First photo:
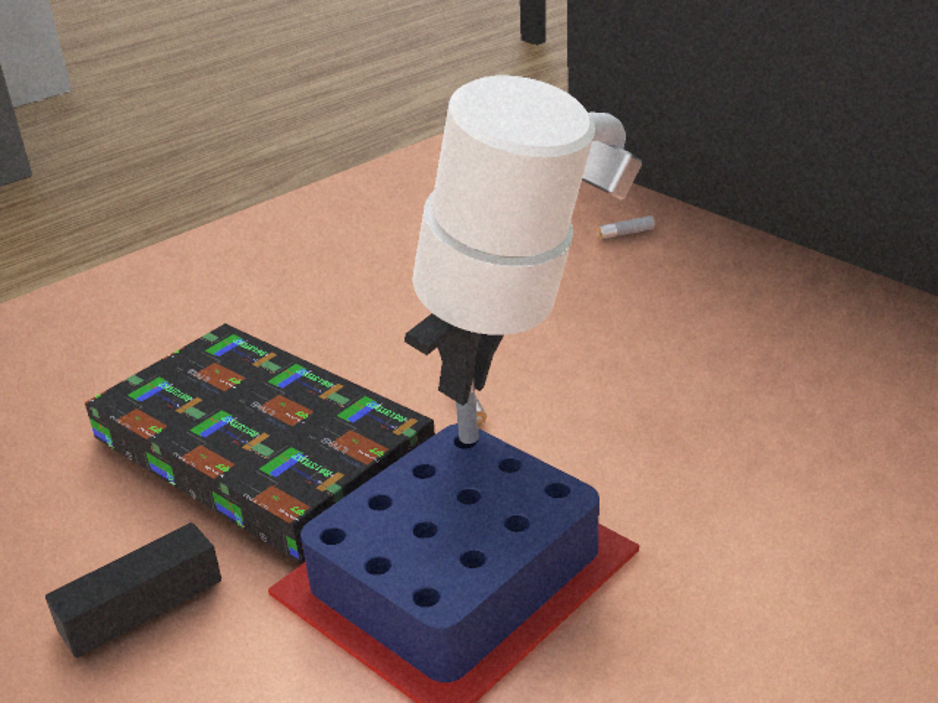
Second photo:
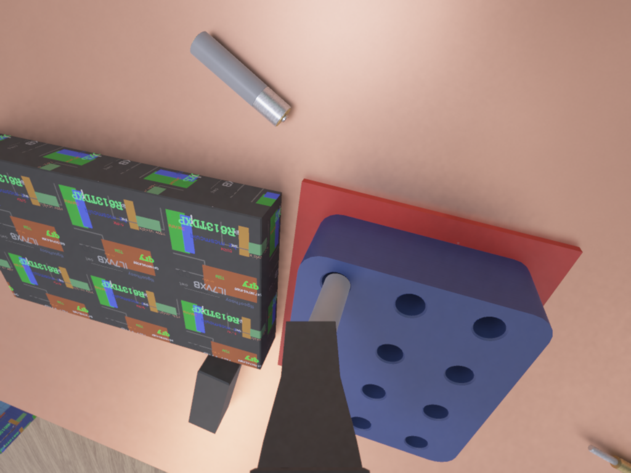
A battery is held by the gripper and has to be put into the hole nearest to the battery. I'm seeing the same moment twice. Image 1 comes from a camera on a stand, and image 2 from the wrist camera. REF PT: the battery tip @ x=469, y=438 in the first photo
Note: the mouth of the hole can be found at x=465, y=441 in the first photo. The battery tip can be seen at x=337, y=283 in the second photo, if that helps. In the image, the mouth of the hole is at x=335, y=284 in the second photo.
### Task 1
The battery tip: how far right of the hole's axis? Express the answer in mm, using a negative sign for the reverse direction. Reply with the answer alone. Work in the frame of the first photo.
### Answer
2.1

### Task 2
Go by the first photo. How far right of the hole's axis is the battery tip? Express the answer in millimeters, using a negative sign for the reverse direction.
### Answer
2.1

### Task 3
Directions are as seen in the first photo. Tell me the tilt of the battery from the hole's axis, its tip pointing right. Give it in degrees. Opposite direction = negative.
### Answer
1

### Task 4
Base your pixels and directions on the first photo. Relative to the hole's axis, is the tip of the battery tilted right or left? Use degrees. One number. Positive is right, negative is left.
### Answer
1

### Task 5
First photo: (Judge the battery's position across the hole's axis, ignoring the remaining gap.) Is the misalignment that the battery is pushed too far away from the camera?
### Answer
Yes

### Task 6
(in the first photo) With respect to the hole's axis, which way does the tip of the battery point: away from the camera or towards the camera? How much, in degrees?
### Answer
0°
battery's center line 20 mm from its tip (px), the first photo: x=466, y=407
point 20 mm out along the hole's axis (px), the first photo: x=463, y=410
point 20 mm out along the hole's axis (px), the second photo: x=323, y=319
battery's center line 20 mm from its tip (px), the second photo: x=325, y=318
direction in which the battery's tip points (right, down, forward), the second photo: [0.28, -0.53, 0.80]
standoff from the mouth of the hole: 1.1 mm
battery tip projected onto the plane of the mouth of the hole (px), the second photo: x=338, y=281
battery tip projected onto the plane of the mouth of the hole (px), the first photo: x=469, y=439

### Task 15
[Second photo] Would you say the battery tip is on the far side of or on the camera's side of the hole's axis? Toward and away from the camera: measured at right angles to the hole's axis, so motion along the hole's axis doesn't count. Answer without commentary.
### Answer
camera's side

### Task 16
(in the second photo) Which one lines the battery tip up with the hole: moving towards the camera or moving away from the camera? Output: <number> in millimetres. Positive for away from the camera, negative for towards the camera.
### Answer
2.1

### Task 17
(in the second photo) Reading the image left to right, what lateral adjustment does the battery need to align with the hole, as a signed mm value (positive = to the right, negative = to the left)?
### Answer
-0.8 mm

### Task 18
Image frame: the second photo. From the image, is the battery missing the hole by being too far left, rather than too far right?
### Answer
No
